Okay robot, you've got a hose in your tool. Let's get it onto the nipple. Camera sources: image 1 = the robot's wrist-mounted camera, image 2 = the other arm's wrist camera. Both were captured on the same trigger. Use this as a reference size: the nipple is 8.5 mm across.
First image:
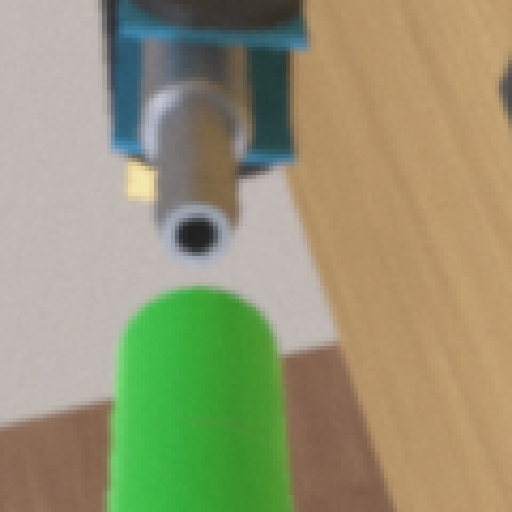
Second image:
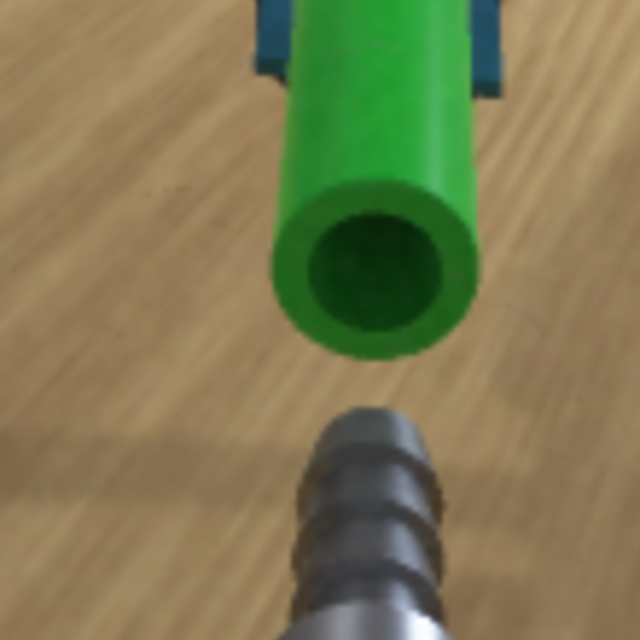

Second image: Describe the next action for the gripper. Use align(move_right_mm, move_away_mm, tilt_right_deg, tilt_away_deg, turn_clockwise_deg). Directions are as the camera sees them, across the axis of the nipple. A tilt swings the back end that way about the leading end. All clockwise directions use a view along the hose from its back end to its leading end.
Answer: align(0.0, 0.0, 0, 0, 0)
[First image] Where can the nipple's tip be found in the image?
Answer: x=196, y=235
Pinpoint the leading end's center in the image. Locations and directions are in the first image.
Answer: x=198, y=356
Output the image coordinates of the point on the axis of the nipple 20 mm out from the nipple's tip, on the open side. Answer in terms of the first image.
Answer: x=198, y=361
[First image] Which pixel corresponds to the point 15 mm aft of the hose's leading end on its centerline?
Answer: x=199, y=471
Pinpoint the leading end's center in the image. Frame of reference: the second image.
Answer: x=375, y=272
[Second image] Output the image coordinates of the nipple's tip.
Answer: x=370, y=455
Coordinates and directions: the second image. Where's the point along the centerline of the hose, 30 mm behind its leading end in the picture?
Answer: x=380, y=54
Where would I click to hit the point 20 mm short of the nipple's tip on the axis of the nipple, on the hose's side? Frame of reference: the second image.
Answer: x=375, y=267
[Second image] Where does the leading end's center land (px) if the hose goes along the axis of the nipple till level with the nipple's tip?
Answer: x=370, y=455
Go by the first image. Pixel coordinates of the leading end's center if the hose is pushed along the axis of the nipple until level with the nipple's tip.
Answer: x=196, y=235
